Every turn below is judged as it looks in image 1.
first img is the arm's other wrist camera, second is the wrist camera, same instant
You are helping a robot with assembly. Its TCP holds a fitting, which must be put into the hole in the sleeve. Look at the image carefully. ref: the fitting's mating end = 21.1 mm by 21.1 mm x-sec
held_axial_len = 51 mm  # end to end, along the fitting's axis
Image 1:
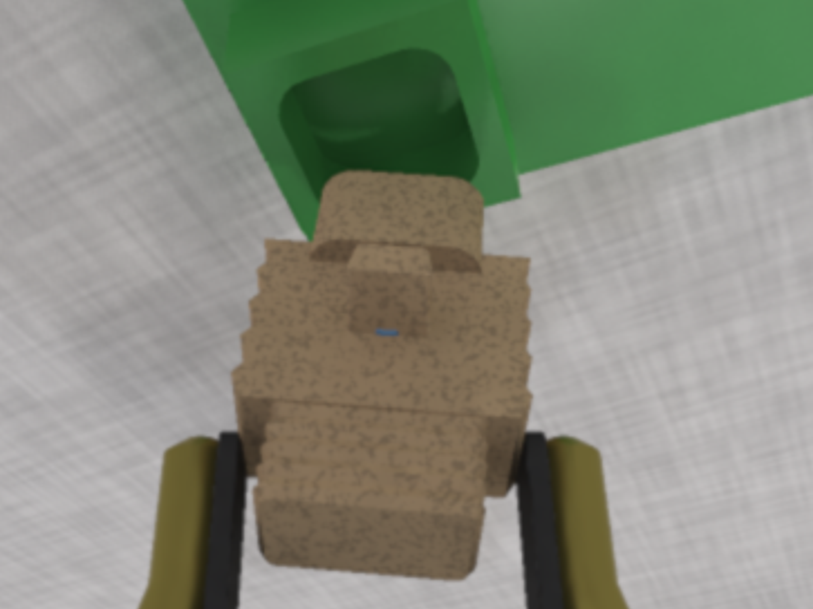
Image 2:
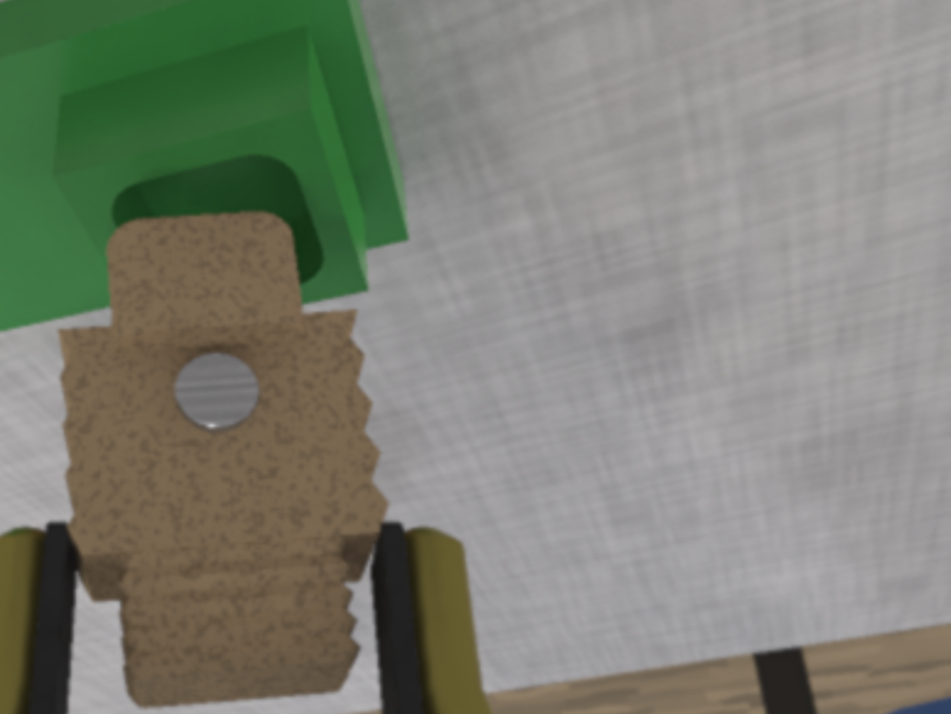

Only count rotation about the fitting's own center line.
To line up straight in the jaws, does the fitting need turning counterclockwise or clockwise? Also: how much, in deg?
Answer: 1° counterclockwise
